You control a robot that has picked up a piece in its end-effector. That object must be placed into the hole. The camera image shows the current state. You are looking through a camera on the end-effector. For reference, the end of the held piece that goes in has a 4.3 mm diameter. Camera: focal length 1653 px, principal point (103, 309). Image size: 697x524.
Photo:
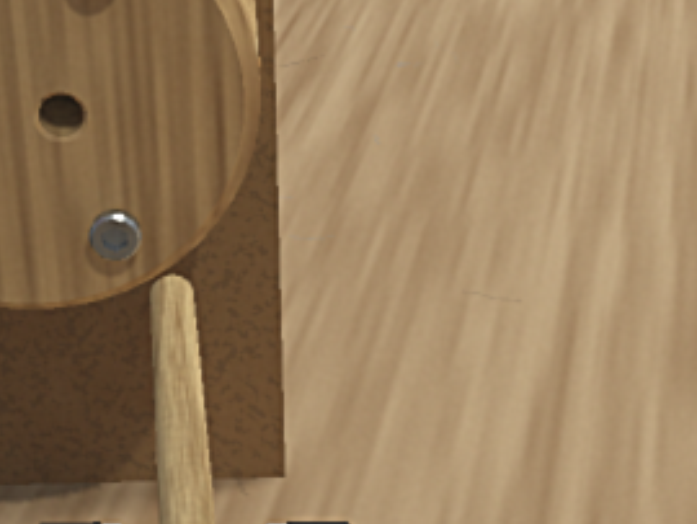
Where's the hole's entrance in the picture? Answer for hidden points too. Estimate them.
(60, 117)

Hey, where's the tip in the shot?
(171, 293)

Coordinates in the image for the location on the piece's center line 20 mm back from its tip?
(178, 387)

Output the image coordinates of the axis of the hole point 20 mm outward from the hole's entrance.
(44, 203)

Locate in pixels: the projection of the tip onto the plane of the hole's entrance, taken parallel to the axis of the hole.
(174, 221)

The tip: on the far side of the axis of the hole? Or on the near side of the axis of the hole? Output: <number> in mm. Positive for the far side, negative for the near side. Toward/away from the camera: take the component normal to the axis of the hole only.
10.5

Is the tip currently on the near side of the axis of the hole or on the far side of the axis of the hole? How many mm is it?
10.5 mm to the far side

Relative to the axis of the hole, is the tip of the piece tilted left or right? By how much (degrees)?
2.1° left

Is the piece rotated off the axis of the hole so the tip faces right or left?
Left

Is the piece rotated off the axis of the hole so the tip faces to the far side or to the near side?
Far side

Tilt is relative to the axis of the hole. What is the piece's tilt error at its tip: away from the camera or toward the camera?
The tip is off by 5.7° away from the camera.
